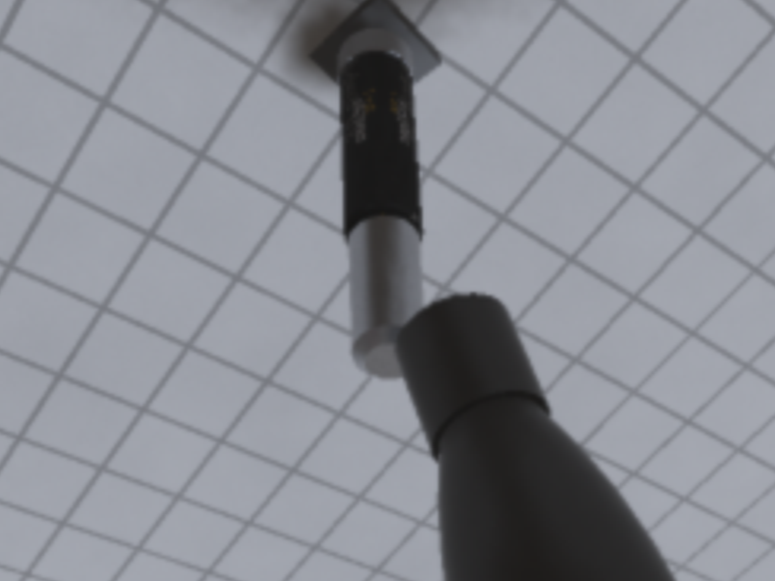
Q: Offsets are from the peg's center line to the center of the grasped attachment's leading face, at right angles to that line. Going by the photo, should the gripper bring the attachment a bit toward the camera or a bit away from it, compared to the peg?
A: A bit away from the camera, 17.0 mm.

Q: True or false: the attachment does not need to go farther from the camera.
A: False

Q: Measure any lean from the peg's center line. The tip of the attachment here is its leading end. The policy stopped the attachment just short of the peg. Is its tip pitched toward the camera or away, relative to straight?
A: Its tip is pitched toward the camera.

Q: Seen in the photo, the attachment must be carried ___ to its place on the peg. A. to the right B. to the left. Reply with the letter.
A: B

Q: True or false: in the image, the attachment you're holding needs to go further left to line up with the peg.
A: True

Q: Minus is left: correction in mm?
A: -9.0 mm

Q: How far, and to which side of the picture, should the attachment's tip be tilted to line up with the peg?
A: 14° to the right

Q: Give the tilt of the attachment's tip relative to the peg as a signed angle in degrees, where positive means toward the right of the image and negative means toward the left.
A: -14°

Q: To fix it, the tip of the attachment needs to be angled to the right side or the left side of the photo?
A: It needs to be angled to the right side.
